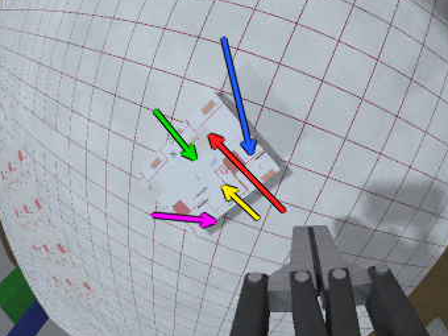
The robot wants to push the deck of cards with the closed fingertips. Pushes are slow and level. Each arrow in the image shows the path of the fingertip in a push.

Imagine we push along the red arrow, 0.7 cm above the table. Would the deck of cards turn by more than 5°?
Yes.
